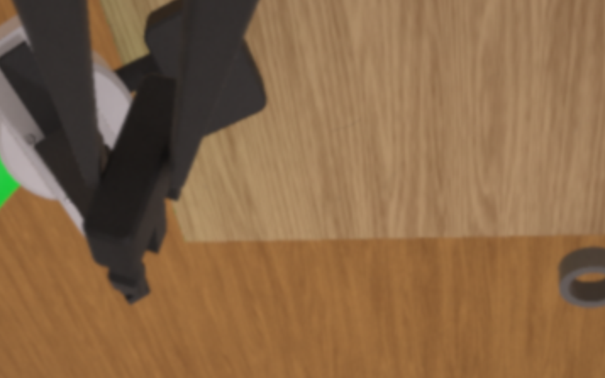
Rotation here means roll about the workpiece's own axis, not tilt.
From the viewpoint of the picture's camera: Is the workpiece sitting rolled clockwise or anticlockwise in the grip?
clockwise
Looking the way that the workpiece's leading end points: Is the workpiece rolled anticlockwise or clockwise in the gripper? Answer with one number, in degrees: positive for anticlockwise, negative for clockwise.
-20
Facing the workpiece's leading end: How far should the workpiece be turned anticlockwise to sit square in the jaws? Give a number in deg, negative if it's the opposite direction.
-20
